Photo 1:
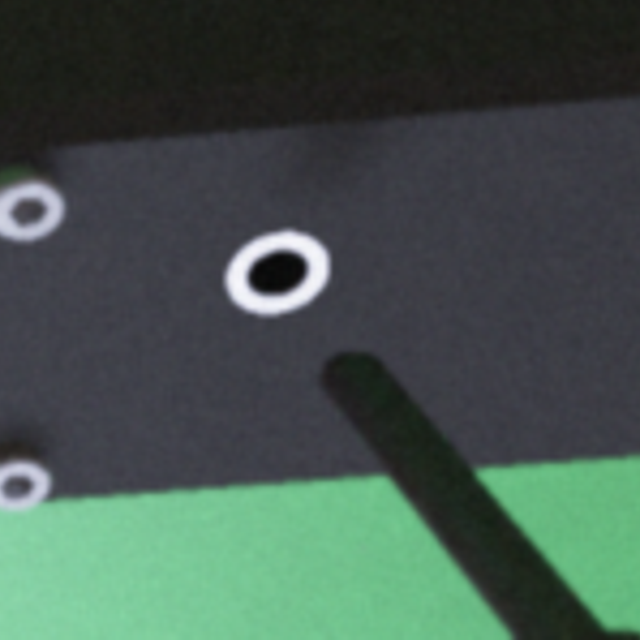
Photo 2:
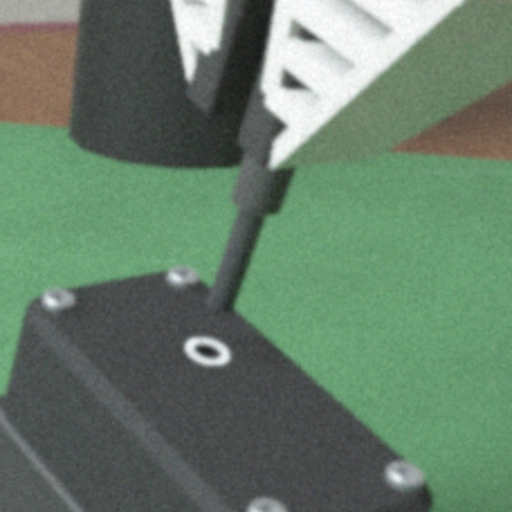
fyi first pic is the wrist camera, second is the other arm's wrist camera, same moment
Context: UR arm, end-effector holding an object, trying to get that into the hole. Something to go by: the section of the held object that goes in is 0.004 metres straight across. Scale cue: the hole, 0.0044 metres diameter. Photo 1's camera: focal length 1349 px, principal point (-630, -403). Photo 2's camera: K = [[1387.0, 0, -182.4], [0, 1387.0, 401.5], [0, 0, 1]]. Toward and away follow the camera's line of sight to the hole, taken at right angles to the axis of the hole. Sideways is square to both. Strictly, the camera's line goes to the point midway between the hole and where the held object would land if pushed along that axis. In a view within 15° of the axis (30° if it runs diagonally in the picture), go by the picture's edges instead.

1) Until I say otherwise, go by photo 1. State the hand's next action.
It's lined up and straight, so push it straight in.
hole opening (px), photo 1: (277, 272)
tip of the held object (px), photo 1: (345, 369)
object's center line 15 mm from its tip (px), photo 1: (545, 617)
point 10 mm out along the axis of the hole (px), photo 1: (382, 402)
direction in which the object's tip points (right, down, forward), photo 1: [0.00, -0.31, 0.95]
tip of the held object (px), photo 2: (219, 308)
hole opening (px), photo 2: (207, 351)
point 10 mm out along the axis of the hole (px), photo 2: (226, 296)
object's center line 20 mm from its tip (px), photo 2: (260, 189)
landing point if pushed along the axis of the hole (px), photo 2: (205, 349)
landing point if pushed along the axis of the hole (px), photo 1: (269, 273)
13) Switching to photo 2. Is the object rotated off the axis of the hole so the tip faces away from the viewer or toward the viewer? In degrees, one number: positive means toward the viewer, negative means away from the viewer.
-1
